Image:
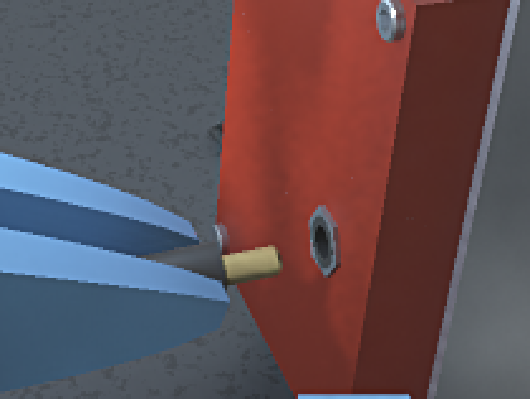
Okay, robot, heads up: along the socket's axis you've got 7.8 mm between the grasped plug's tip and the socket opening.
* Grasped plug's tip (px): [279, 259]
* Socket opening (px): [322, 242]
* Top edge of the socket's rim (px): [319, 225]
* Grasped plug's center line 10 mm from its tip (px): [225, 270]
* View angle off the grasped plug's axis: 81°
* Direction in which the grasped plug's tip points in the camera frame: [0.98, -0.20, 0.04]
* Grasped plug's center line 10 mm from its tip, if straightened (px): [227, 268]
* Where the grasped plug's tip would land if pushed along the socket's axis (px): [320, 252]
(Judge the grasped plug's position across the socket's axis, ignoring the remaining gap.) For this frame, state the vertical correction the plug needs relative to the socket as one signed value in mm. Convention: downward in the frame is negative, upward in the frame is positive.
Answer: +1.9 mm
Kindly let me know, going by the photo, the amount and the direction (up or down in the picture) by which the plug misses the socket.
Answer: Down, 1.9 mm
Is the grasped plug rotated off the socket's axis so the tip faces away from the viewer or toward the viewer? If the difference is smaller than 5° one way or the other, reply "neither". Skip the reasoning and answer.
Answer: Toward
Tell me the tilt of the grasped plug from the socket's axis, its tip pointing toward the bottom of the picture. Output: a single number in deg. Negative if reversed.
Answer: -2
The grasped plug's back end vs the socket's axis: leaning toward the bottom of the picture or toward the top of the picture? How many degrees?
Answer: Down, 2°
